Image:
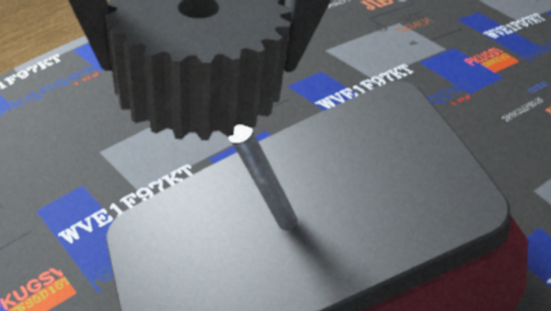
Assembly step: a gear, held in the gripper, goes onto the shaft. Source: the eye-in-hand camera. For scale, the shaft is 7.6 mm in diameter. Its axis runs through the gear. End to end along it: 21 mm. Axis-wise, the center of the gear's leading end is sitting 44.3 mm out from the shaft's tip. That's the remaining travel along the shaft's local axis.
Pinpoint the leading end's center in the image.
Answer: (197, 82)
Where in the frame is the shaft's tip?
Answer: (240, 133)
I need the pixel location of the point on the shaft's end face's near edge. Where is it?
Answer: (244, 140)
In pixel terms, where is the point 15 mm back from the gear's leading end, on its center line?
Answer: (198, 31)
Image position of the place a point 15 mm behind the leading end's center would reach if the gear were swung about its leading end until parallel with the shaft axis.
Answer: (168, 34)
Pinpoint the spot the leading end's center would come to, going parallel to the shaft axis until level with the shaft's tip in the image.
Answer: (263, 197)
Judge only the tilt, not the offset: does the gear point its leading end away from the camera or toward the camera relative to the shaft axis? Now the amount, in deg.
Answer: 10.6° away
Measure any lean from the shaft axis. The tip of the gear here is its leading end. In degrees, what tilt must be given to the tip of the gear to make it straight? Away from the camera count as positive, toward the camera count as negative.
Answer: -10.6°
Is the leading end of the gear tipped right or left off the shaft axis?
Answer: Left
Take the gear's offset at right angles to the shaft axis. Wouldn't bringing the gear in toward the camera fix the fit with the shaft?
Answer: No
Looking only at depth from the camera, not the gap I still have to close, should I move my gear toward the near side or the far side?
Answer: Toward the far side.
